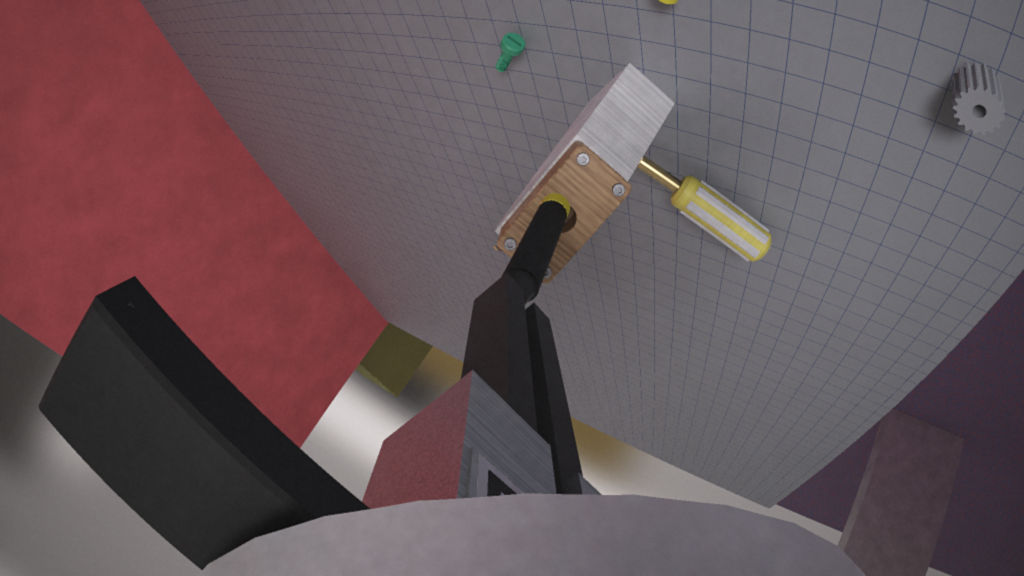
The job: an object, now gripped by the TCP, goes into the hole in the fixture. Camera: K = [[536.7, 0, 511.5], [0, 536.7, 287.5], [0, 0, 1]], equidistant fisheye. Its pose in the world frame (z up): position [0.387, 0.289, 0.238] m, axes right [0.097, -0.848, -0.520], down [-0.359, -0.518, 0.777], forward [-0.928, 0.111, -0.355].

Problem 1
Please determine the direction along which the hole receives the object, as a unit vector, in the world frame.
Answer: [-0.74, 0.24, -0.63]

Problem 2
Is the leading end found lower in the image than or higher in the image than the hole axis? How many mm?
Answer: 6.1 mm higher

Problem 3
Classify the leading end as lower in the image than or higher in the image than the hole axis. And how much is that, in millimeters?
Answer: 6.1 mm higher

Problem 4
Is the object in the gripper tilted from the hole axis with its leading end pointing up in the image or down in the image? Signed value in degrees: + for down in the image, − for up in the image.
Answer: -9

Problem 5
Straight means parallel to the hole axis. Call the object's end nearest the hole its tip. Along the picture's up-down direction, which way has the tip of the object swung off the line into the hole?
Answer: Upward

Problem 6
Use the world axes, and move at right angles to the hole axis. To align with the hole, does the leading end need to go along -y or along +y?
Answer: -y

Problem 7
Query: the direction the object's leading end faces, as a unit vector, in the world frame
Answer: [-0.58, 0.15, -0.80]
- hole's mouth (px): (561, 218)
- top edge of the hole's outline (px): (561, 202)
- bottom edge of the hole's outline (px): (561, 232)
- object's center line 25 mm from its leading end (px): (546, 227)
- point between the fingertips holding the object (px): (512, 308)
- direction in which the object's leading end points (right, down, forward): [0.23, -0.49, 0.84]
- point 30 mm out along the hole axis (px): (564, 234)

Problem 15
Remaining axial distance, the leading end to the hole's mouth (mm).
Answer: Unclear from nearly end-on: roughly 0 to 16 mm. A look from the side would help.
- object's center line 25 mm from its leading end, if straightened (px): (557, 218)
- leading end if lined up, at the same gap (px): (561, 219)
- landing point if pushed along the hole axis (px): (555, 205)
